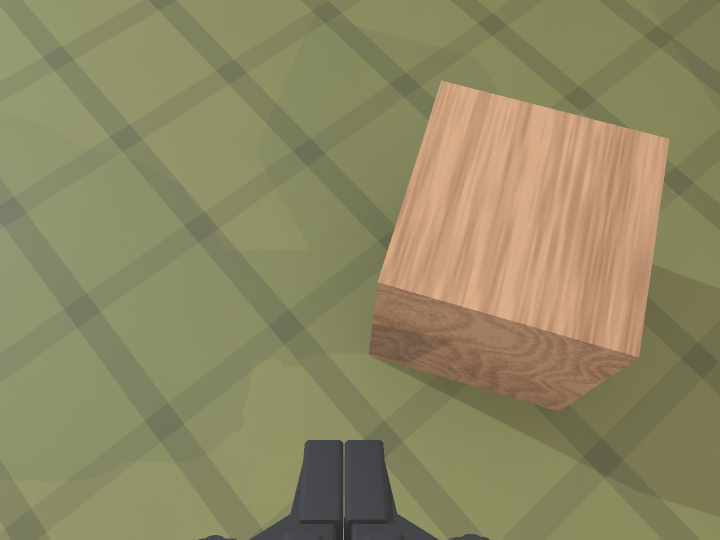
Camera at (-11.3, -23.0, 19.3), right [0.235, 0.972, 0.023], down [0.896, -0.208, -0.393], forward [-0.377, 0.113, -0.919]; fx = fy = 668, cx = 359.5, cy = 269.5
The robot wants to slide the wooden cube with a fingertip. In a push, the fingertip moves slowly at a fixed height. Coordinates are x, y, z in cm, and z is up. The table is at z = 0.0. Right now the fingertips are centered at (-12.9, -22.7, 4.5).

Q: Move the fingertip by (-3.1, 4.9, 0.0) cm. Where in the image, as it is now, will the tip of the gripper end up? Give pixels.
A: (514, 292)

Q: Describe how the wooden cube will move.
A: It slides, and turns counterclockwise by about 15° (seen from above).

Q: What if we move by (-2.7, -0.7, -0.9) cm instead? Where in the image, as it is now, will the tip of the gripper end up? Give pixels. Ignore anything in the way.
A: (288, 370)

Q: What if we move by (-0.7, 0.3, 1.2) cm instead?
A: (350, 426)

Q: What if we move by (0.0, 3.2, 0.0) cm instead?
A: (487, 437)

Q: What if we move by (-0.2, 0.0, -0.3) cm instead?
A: (341, 464)

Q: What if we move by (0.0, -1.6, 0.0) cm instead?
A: (272, 490)

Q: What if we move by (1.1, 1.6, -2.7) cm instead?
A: (416, 514)

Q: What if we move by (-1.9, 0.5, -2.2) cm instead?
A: (345, 403)
